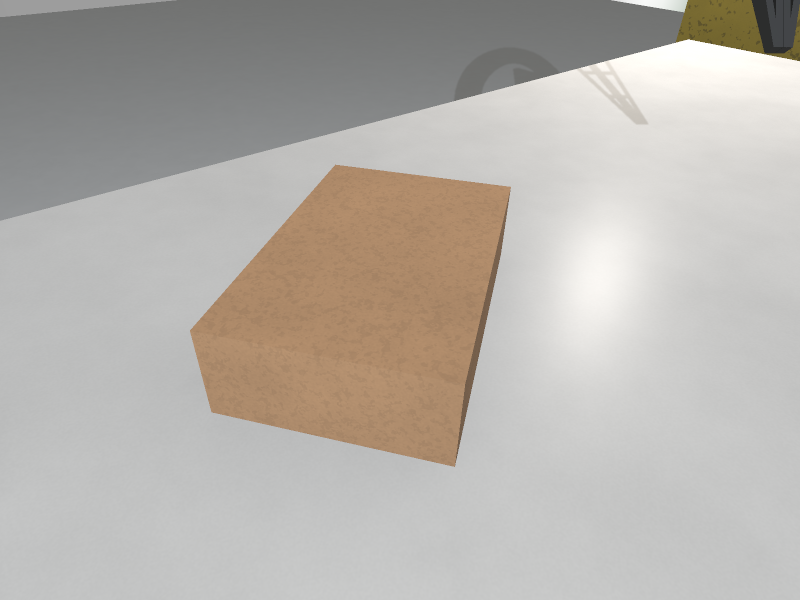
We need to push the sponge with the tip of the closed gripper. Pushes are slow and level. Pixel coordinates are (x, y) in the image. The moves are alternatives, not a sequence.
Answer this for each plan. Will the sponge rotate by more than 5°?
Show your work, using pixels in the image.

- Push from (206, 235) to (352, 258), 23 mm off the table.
Center of mass: (382, 283)
The line of the push goes through the center of mass.
That leaves almost no lever to turn it.
Answer: No.

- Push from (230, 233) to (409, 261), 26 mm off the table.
Center of mass: (382, 283)
Looking along the push, its line passes 1 mm right of the center of mass.
That leaves almost no lever to turn it.
Answer: No.

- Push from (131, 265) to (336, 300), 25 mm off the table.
Center of mass: (382, 283)
Looking along the push, its line passes 26 mm right of the center of mass.
Pushing on the right turns it counterclockwise.
Answer: Yes.

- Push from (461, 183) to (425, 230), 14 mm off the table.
Center of mass: (382, 283)
The line of the push goes through the center of mass.
That leaves almost no lever to turn it.
Answer: No.

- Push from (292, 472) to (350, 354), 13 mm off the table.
Center of mass: (382, 283)
The line of the push goes through the center of mass.
That leaves almost no lever to turn it.
Answer: No.
